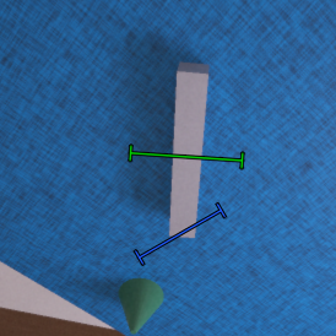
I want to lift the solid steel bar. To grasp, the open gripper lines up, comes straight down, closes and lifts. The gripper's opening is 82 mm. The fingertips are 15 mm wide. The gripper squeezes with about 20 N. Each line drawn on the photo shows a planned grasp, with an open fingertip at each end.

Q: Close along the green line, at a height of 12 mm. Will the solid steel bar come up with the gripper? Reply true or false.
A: true
